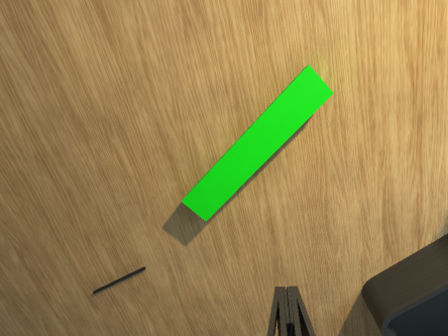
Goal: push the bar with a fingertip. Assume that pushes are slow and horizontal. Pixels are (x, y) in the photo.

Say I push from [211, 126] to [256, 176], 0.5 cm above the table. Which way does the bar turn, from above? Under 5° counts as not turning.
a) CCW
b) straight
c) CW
a
